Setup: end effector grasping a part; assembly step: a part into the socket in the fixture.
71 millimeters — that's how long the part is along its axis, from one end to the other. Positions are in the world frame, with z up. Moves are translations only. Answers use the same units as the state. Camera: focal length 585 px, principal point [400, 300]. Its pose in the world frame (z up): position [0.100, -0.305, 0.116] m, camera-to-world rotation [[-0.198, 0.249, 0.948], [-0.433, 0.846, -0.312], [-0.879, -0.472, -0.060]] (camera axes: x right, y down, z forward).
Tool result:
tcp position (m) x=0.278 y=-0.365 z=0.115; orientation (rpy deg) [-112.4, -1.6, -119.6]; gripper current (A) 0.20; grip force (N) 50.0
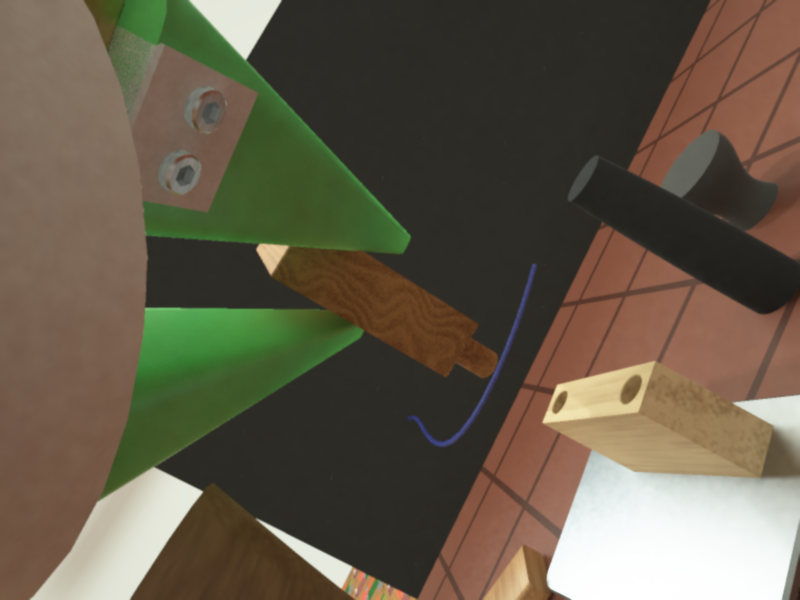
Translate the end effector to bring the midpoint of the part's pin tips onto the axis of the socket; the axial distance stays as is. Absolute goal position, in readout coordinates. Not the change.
x=0.258 y=-0.365 z=0.115
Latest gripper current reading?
0.20 A
